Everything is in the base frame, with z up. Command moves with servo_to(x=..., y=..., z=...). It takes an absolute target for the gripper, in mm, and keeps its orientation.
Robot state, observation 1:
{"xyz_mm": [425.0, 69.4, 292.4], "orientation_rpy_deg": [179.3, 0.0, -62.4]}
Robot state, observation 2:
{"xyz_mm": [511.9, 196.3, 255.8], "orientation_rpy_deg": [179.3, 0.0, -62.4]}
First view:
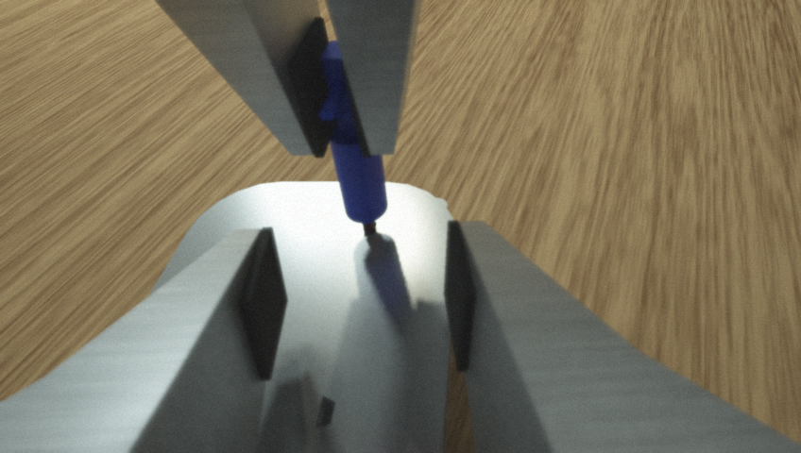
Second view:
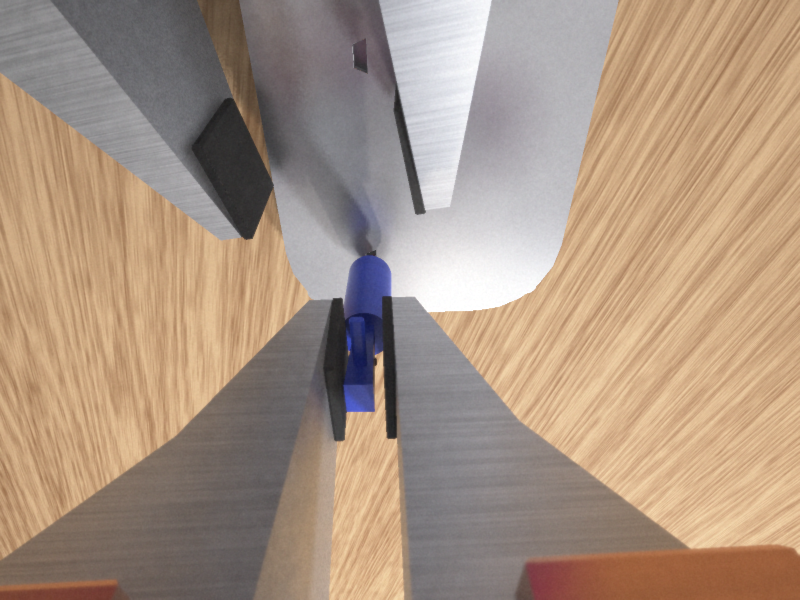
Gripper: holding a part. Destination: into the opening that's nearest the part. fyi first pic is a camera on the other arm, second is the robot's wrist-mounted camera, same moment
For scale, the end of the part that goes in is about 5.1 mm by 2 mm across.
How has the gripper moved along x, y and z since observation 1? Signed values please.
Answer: [86.9, 126.9, -36.6]
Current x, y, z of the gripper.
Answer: [511.9, 196.3, 255.8]
